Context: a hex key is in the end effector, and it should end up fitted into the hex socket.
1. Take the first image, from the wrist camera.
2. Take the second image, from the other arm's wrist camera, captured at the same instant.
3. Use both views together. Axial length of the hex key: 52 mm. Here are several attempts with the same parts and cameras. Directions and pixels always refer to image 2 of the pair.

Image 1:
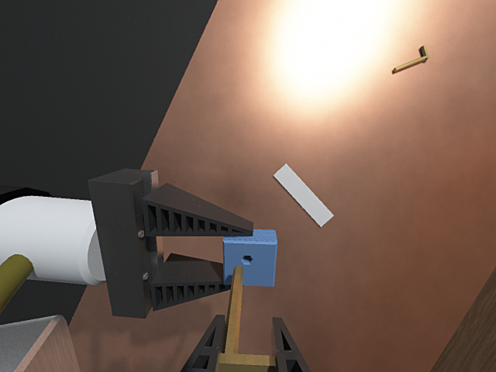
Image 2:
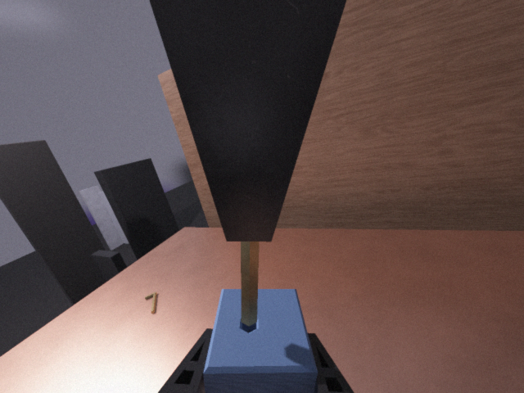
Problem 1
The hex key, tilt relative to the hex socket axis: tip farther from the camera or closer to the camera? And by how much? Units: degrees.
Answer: 0.0°
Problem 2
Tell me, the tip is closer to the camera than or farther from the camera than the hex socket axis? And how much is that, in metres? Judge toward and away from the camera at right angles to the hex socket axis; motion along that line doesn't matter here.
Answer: 0.0049 m closer
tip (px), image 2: [249, 318]
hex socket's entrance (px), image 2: [249, 323]
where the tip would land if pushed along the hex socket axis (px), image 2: [249, 335]
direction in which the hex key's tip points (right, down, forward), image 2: [-0.03, 0.95, 0.30]
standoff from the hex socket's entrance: 0.0081 m

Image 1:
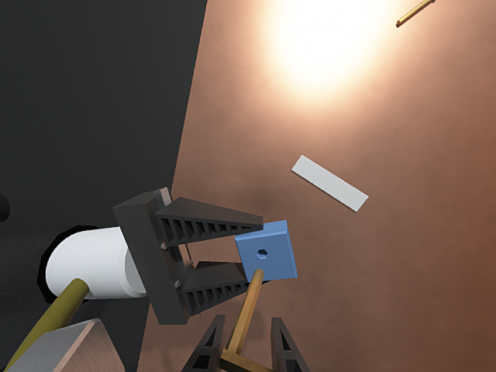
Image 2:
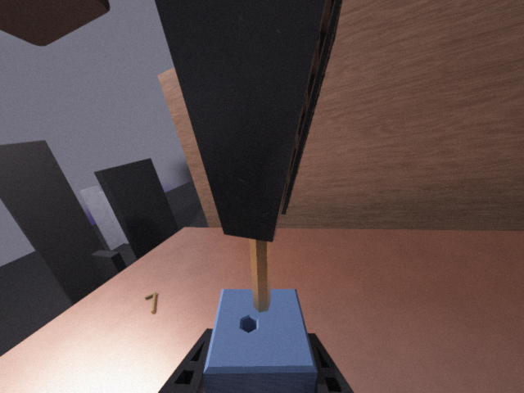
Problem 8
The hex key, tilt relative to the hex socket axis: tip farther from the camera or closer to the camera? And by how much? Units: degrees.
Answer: 7.9° farther
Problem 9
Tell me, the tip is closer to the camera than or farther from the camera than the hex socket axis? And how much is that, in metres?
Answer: 0.0019 m closer
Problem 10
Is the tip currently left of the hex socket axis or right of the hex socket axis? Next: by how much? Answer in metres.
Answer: 0.0047 m right
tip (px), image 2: [262, 305]
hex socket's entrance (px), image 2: [249, 323]
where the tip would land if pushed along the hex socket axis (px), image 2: [261, 328]
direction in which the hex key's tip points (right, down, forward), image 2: [0.02, 0.90, 0.43]
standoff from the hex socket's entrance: 0.0111 m

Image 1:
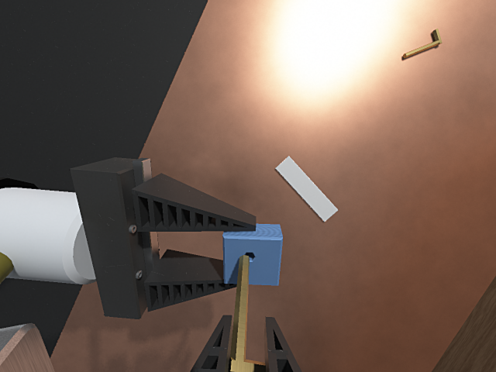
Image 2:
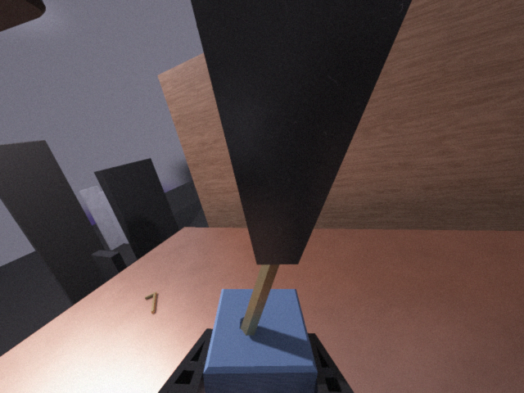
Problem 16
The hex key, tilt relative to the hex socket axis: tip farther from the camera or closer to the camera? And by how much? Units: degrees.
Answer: 0.8° farther
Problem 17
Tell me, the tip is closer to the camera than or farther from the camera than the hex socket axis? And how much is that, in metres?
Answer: 0.0029 m closer
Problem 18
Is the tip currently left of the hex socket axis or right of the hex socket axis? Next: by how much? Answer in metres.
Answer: 0.0002 m left
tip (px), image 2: [248, 328]
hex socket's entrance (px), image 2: [249, 323]
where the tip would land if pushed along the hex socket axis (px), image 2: [248, 330]
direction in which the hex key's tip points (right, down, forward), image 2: [-0.27, 0.92, 0.29]
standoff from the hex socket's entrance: 0.0008 m

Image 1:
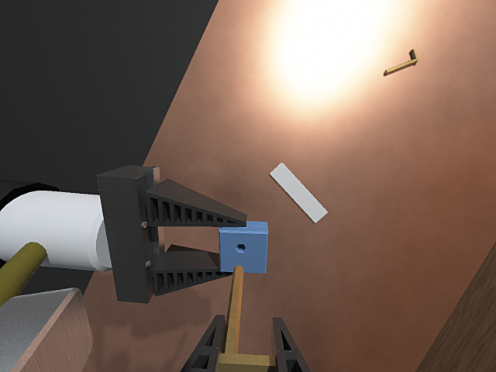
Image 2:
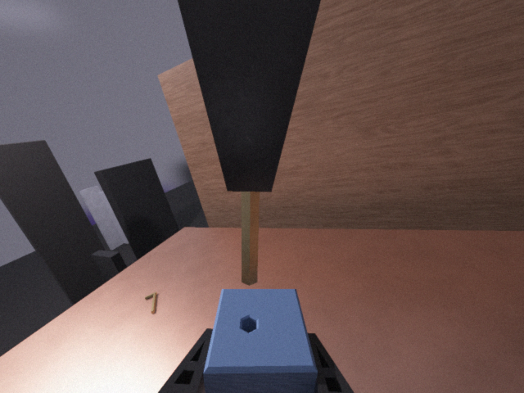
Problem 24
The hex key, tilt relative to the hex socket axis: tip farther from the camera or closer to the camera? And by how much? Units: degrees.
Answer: 0.0°
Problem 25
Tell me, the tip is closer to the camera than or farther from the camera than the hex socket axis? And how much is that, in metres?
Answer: 0.0000 m
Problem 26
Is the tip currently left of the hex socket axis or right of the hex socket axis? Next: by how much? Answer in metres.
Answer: 0.0000 m
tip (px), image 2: [249, 280]
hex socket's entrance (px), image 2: [249, 323]
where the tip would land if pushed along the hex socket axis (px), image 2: [249, 323]
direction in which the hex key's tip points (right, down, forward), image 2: [-0.03, 0.95, 0.30]
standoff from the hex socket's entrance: 0.0206 m

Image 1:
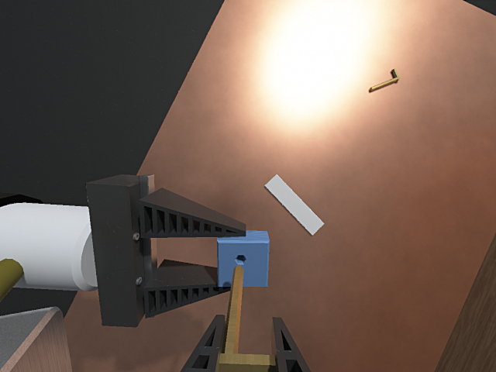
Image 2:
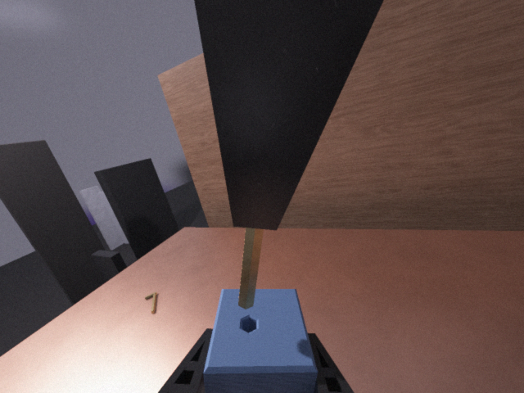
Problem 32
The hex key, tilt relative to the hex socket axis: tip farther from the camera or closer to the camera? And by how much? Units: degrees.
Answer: 2.7° farther
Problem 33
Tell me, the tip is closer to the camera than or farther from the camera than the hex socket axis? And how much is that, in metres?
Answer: 0.0009 m closer
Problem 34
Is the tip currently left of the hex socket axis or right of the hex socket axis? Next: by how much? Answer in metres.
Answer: 0.0013 m left
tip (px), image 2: [245, 302]
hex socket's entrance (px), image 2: [249, 323]
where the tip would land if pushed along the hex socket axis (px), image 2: [245, 325]
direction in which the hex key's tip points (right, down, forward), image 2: [-0.12, 0.93, 0.34]
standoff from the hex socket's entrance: 0.0112 m
